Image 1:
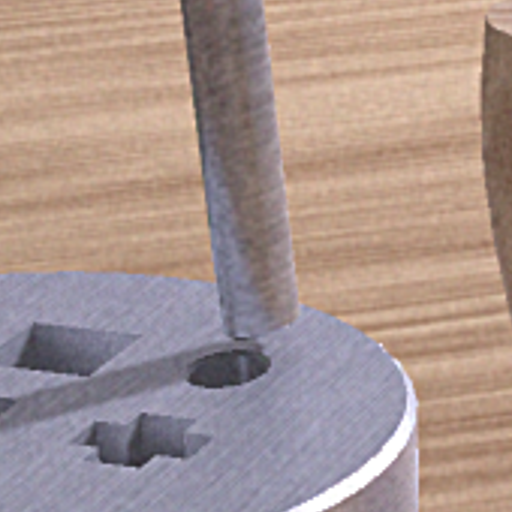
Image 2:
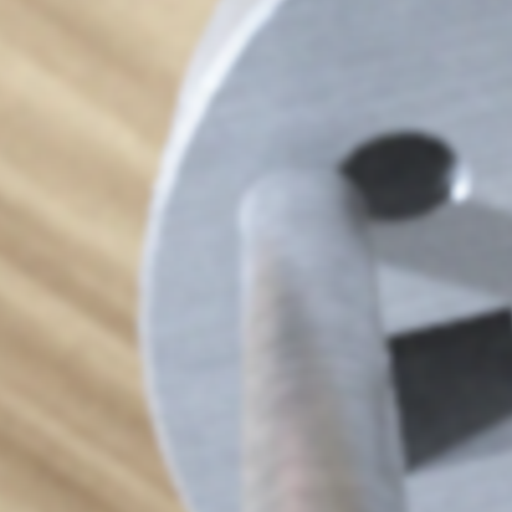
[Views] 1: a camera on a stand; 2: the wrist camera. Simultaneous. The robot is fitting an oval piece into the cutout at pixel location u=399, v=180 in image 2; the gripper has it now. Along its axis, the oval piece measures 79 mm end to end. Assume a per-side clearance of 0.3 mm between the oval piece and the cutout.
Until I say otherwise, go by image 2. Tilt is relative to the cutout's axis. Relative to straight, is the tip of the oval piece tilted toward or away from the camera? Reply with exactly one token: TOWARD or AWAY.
TOWARD
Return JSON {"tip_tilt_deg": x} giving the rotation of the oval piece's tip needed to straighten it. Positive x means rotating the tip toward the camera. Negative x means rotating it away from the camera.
{"tip_tilt_deg": -4}
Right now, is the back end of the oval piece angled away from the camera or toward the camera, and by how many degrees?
Away from the camera, 4 degrees
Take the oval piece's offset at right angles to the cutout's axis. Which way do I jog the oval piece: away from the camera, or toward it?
toward
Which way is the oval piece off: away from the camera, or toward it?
away
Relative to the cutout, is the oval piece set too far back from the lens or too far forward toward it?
Too far back from the lens, 1.6 mm.
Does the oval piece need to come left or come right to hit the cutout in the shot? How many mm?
Right, 9.3 mm
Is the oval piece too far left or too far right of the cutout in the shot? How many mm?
Left, 9.3 mm
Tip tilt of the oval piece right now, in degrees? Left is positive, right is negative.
+3°
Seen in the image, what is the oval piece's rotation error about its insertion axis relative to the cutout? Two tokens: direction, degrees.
clockwise 15
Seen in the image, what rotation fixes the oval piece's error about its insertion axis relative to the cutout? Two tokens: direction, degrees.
anticlockwise 15
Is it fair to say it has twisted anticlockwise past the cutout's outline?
No
